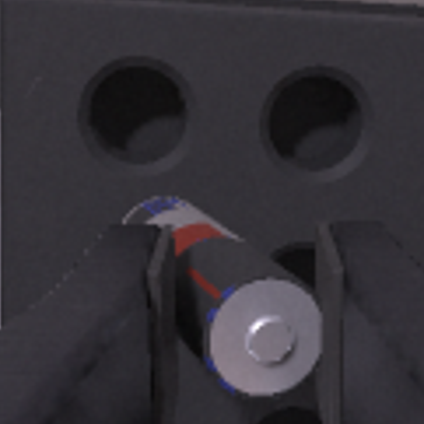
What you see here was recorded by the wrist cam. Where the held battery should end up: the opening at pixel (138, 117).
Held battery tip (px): [163, 244]
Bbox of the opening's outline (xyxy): [89, 67, 187, 166]
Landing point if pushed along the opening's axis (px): [159, 227]
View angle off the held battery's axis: 17.4°
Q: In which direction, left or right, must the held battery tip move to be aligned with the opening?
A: Left
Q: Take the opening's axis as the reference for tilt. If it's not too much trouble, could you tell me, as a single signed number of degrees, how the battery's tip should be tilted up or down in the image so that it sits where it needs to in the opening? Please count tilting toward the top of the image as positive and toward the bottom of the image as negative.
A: +2.3°
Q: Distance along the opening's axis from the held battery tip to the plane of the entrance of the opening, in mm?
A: Can't tell exactly from nearly end-on: probably 0 to 19 mm. A look from the side would settle it.
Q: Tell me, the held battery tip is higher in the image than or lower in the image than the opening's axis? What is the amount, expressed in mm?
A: Lower, 17.1 mm
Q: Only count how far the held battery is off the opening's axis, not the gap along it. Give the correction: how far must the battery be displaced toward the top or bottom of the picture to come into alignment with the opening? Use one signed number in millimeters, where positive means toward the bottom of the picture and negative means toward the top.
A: -17.1 mm
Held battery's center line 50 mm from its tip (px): [267, 337]
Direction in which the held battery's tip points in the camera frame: [-0.31, -0.26, 0.91]
